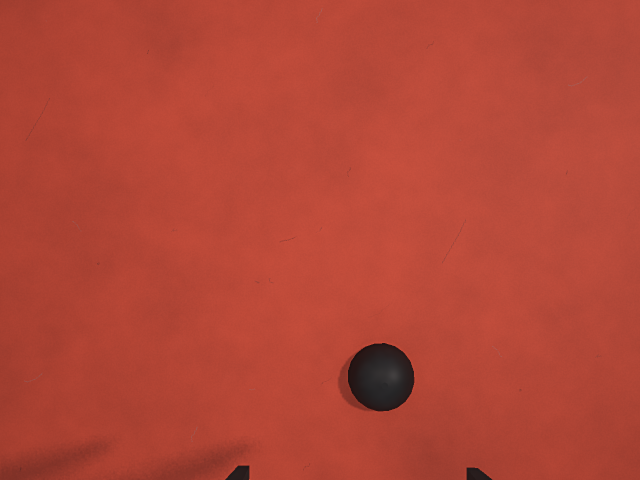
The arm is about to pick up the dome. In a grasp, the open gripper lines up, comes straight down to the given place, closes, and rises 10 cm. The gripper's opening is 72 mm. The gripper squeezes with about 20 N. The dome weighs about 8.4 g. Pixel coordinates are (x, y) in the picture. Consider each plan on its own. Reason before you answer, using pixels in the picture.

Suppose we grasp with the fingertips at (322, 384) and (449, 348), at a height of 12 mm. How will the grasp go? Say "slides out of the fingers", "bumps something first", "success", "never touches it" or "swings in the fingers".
Way in: clear.
The fingers overlap it by 6 mm from their tips.
They meet a corner or a slope.
That's too steep for friction to hold.
Answer: slides out of the fingers

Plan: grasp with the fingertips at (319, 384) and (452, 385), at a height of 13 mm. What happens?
Way in: clear.
The fingers overlap it by 6 mm from their tips.
They meet a corner or a slope.
That's too steep for friction to hold.
Answer: It slips out of the fingers as they lift.
